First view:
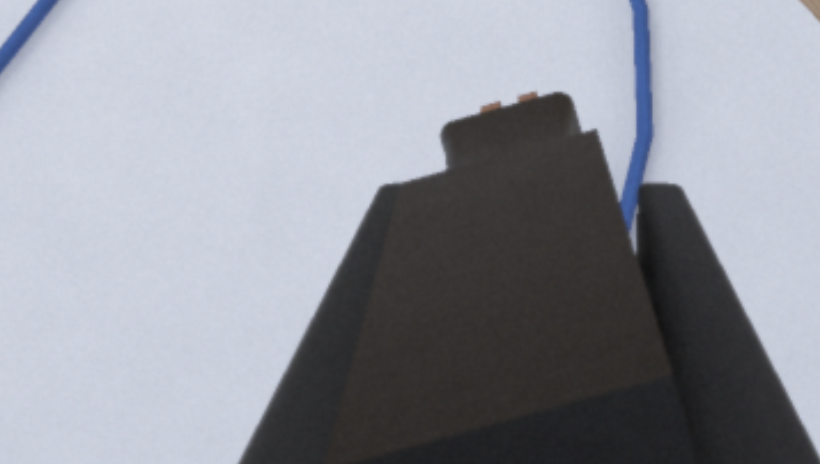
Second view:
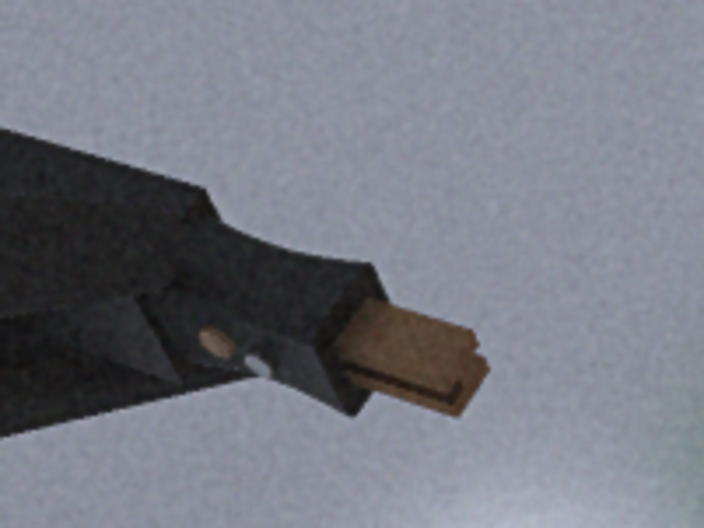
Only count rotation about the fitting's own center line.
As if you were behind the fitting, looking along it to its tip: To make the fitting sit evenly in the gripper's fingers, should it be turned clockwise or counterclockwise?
Clockwise
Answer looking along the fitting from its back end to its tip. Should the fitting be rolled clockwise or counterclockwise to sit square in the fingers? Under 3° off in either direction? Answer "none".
Clockwise
